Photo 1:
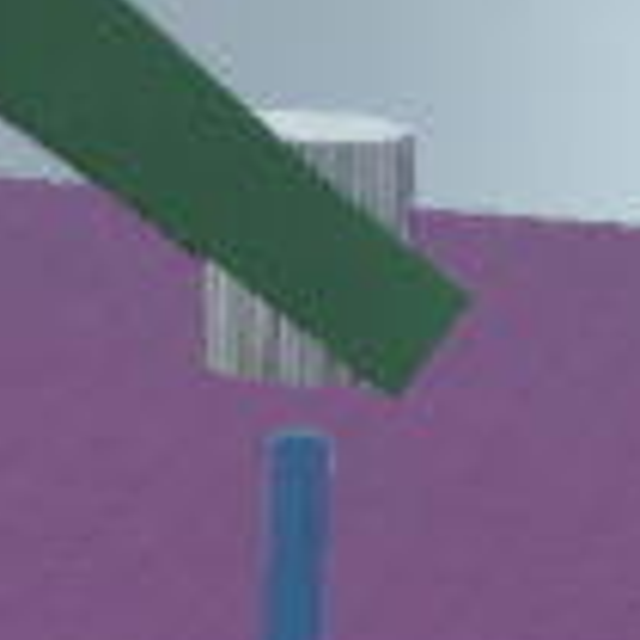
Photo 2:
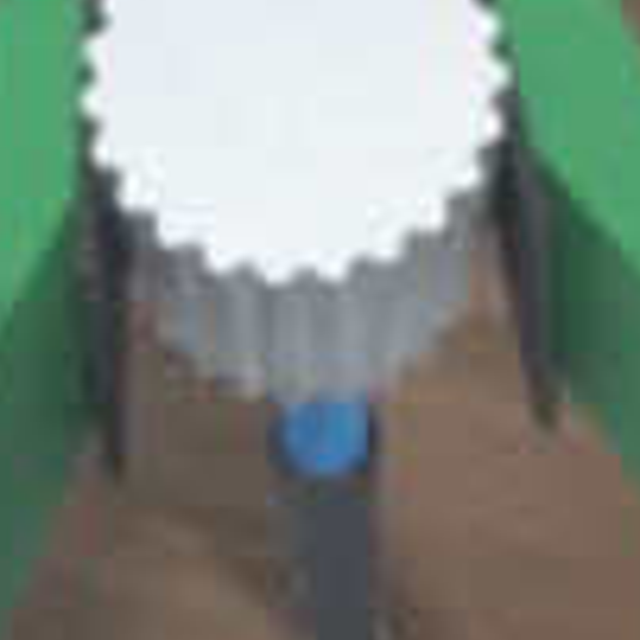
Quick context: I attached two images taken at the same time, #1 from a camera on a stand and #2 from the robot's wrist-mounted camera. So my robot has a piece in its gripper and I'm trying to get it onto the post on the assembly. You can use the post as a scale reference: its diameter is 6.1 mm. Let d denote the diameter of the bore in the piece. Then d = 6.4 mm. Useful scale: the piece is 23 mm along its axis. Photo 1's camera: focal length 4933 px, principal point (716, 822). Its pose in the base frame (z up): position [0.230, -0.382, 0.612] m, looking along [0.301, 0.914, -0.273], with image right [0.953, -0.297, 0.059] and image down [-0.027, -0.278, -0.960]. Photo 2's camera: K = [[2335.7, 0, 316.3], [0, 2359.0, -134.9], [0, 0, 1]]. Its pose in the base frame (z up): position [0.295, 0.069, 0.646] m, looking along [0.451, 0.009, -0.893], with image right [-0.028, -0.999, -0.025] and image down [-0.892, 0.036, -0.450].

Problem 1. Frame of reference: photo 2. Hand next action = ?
It's lined up and straight, so guide it straight on.
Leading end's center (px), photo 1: (302, 365)
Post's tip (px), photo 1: (300, 432)
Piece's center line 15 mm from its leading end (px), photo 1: (308, 208)
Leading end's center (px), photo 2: (307, 229)
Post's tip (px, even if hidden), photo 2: (310, 264)
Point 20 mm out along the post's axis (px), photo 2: (299, 143)
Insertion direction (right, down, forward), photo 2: [0.02, 0.45, 0.89]
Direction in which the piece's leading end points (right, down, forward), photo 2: [0.02, 0.45, 0.89]
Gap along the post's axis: 6.4 mm
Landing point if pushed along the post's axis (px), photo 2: (310, 264)
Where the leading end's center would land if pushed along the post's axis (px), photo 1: (300, 432)
